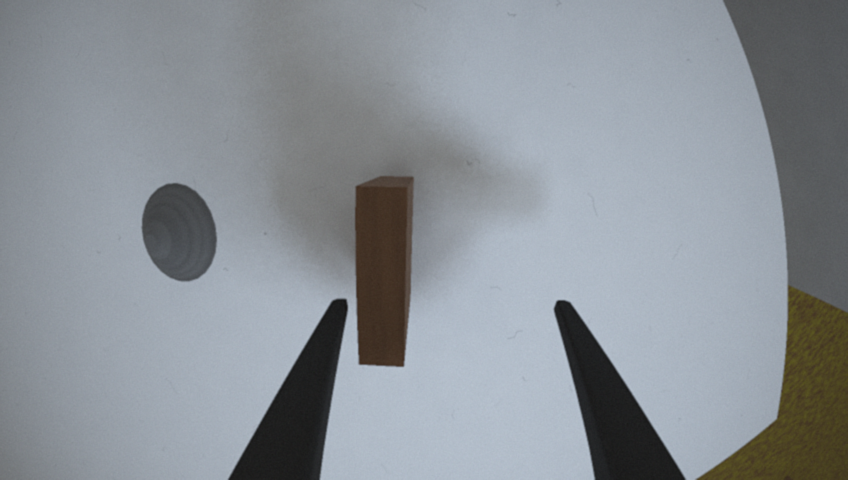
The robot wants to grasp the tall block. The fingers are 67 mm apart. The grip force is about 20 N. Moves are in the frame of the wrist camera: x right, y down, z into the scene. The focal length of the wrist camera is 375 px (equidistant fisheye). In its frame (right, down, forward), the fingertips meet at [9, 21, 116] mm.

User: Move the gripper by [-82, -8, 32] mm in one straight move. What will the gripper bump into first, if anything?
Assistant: The tall block
